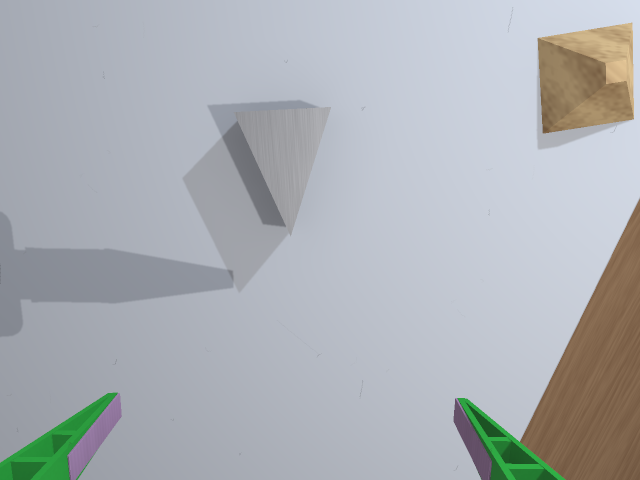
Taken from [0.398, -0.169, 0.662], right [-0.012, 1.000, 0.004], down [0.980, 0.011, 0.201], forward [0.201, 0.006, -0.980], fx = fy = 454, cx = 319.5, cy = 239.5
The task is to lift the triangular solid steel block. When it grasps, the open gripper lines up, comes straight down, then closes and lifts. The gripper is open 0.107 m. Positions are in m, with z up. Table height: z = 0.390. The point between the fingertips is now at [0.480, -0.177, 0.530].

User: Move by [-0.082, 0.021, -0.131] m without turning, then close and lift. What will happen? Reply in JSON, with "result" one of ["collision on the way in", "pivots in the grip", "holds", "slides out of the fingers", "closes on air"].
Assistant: {"result": "holds"}
